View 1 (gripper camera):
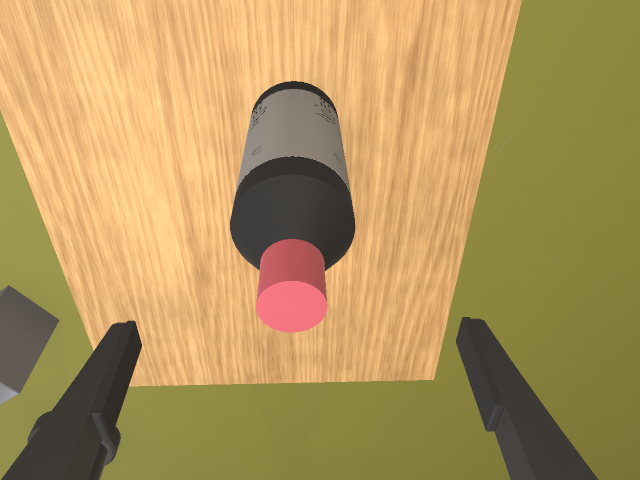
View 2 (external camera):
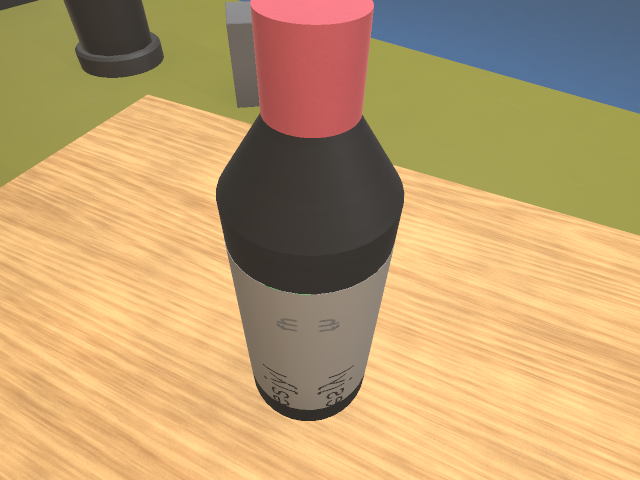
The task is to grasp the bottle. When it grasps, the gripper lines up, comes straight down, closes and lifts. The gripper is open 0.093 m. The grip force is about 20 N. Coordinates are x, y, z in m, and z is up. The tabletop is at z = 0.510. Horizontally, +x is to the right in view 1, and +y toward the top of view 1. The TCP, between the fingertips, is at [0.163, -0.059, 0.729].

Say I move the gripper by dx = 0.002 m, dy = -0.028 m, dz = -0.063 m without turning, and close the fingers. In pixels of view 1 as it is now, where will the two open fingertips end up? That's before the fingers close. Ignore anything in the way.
[197, 267] and [414, 266]

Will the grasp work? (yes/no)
yes
